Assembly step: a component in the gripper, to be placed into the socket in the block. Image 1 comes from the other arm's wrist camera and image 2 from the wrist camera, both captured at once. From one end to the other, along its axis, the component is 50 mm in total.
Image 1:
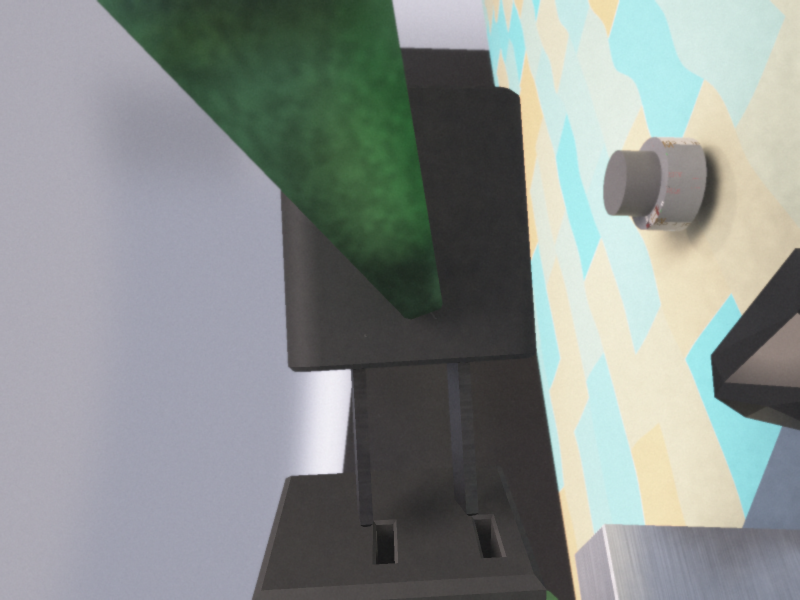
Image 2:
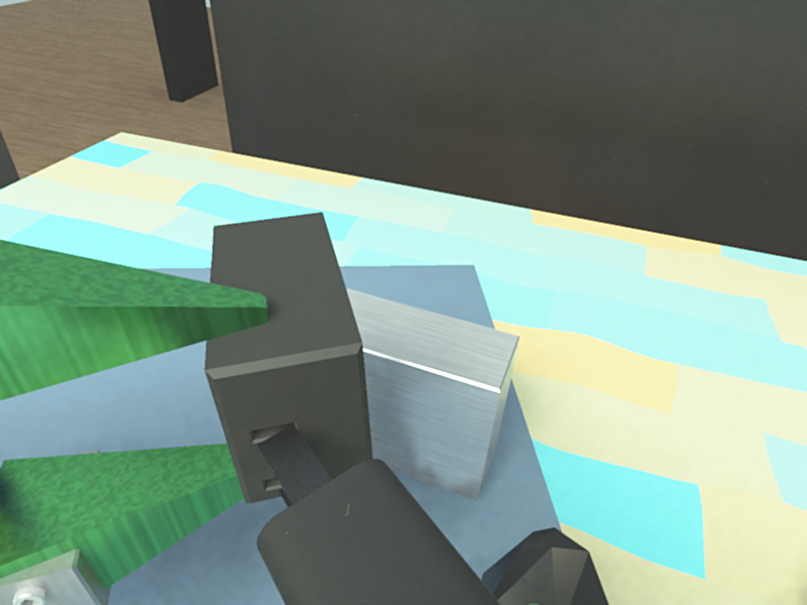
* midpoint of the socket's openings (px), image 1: x=436, y=537
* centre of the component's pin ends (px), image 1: x=416, y=513
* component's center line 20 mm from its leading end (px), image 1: x=407, y=352
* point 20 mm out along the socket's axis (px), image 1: x=433, y=389
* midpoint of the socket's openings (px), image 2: x=280, y=457
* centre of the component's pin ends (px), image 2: x=286, y=459
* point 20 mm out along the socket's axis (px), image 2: x=289, y=563
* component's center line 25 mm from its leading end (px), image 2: x=360, y=577
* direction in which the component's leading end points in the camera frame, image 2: [-0.56, -0.46, 0.69]
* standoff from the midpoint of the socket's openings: 3 mm
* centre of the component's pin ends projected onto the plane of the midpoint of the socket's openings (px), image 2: x=284, y=447
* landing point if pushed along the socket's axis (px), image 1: x=416, y=532
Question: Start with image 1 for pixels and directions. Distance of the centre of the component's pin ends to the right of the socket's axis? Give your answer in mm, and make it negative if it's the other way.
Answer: -2
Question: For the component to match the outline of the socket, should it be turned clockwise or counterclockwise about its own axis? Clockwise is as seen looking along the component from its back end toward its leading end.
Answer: clockwise
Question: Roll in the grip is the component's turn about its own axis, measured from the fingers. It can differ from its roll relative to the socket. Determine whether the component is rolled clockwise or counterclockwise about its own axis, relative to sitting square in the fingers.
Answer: counterclockwise
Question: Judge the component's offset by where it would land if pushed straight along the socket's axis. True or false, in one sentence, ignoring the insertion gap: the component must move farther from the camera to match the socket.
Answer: False, it must not move farther from the camera.
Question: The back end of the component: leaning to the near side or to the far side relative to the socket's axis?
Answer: far side
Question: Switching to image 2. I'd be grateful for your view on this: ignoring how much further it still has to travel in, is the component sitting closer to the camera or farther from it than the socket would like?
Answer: closer
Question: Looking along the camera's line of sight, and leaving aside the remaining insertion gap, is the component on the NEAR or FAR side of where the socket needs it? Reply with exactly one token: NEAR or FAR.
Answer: NEAR
